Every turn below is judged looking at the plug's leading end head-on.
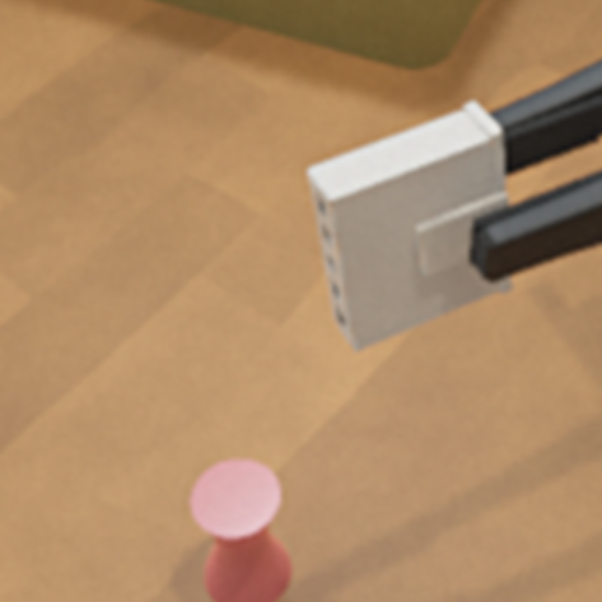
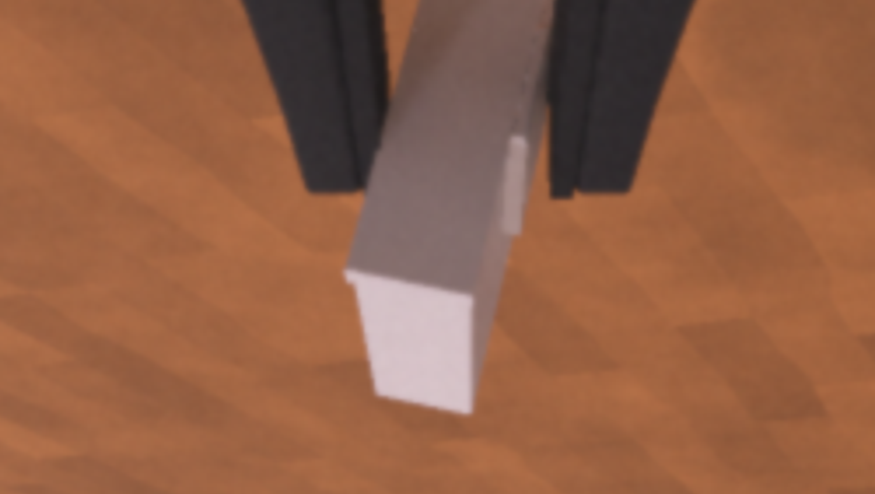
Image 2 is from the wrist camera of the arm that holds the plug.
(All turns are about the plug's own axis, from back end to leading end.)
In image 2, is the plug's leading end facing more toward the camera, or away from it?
Away

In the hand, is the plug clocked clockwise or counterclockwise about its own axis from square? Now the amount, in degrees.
Counterclockwise, 13 degrees
